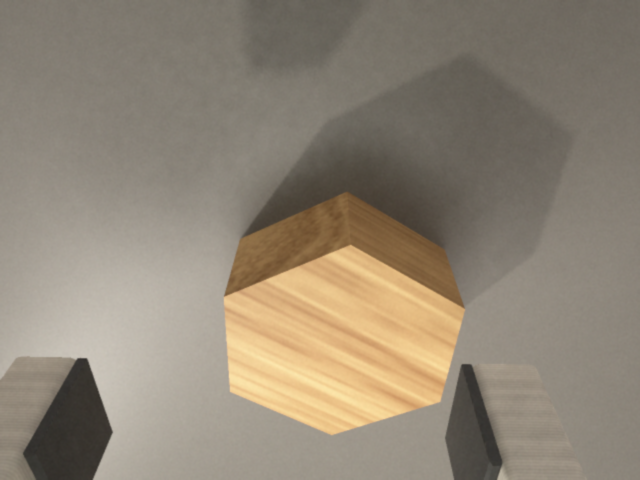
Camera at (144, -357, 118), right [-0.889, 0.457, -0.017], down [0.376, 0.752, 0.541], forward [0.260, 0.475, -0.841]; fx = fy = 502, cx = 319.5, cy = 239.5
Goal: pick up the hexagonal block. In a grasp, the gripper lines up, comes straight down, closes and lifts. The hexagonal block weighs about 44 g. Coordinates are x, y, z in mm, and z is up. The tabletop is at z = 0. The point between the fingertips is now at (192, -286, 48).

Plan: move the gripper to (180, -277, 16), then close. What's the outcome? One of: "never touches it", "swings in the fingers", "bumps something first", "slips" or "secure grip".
secure grip

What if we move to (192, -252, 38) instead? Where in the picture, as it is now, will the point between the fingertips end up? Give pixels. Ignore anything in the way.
(344, 447)
